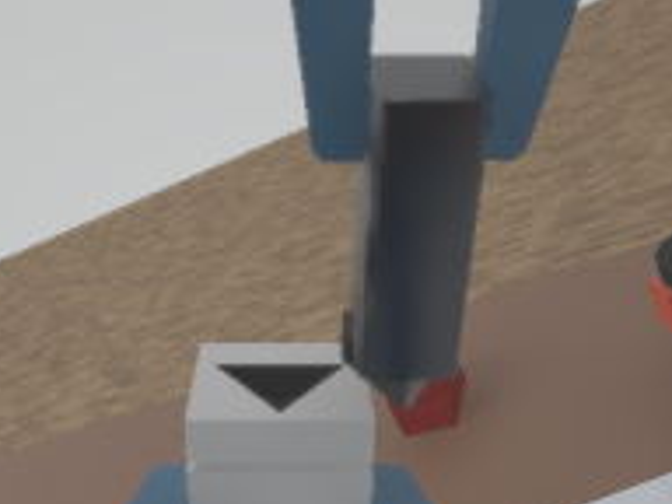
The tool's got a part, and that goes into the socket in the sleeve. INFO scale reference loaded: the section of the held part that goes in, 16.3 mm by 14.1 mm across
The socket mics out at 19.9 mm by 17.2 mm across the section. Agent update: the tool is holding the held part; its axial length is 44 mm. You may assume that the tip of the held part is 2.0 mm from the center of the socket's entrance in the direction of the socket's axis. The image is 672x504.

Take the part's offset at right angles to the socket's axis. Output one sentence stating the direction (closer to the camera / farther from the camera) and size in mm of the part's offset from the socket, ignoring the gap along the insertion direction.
The part is 3.1 mm closer to the camera.
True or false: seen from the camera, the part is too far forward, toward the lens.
True
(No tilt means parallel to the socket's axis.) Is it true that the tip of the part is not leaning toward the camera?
Yes
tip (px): [397, 377]
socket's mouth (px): [280, 378]
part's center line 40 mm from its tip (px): [421, 109]
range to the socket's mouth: 14.4 cm
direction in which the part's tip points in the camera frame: [0.00, 0.80, 0.59]
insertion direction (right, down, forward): [0.00, 0.90, 0.43]
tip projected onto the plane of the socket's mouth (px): [396, 389]
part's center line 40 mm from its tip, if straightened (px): [413, 95]
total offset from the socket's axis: 18.0 mm
